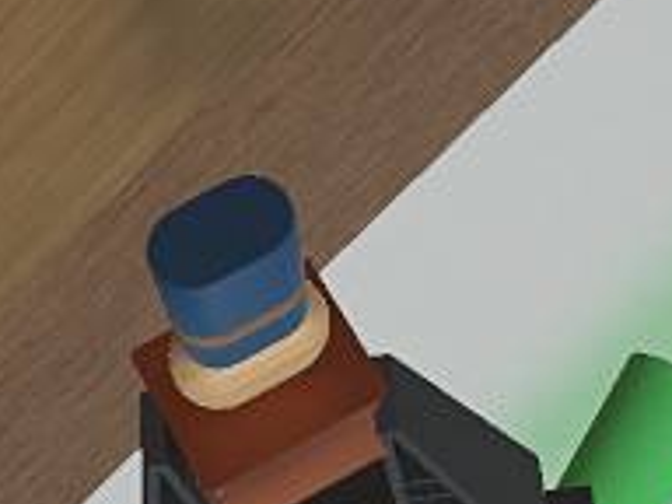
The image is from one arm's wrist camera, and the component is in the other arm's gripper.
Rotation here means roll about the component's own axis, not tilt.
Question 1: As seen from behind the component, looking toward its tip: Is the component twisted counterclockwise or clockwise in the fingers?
Clockwise
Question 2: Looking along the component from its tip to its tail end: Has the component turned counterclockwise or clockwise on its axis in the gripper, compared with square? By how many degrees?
Counterclockwise, 23°
